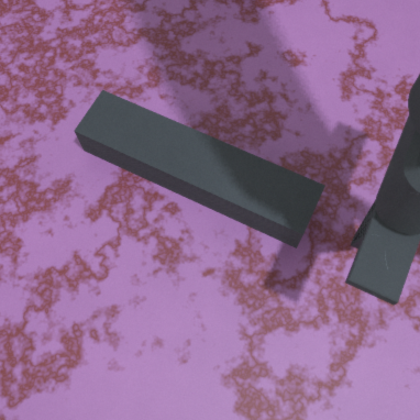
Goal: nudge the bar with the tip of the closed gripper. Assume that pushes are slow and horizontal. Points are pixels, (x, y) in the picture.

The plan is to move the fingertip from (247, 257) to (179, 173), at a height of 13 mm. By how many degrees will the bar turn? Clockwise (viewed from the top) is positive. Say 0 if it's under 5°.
0
